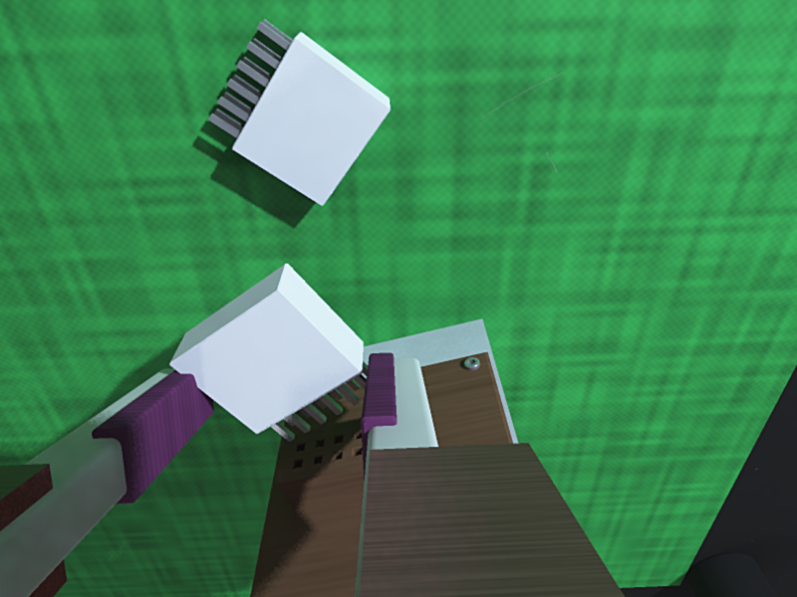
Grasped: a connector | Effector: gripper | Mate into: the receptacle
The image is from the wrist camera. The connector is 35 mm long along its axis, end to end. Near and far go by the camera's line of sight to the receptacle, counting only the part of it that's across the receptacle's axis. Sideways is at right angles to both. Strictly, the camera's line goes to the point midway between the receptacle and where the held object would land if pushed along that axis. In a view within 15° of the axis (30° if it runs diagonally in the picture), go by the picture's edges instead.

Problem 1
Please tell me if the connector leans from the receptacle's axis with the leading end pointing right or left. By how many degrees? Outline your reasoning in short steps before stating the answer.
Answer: Leading end at [332, 408]
30 mm back along its center line: [245, 329]
If it were straight, that would be at [286, 313]
The difference has a component of 44.7 px left
At about 4.76 px/mm, that's 44.7 / 4.76 = 9.4 mm
Its back end leans asin(9.4 / 30) = 18° that way, so its leading end points right
So: 18 degrees right

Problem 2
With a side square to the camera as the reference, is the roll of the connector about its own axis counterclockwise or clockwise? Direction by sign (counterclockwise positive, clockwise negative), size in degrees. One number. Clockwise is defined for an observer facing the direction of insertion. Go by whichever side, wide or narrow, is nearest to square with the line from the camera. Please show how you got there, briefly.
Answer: Across its leading end, its midline runs from [291, 431] to [376, 383]
Square to the camera, that would run from [294, 452] to [369, 367]
So it's rolled about 35° clockwise
So: -35

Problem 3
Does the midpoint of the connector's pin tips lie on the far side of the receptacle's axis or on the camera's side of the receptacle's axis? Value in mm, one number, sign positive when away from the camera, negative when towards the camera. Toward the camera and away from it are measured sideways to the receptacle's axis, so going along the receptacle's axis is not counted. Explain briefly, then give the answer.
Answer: Leading end at [332, 408], receptacle at [347, 444]
Gap along the axis ≈ 9.3 mm
Pushed straight in, it lands at [344, 433]
Its miss has a component of 11.6 px away from the camera
Scale that way ≈ 2.88 px/mm
Offset = 11.6 / 2.88 = 4.0 mm
So: 4.0

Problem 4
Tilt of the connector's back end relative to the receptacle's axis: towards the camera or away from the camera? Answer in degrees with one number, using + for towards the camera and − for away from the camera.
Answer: -9

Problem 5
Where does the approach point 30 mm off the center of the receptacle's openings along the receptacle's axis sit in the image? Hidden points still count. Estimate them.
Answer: [303, 355]

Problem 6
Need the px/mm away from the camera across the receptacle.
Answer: 3.0
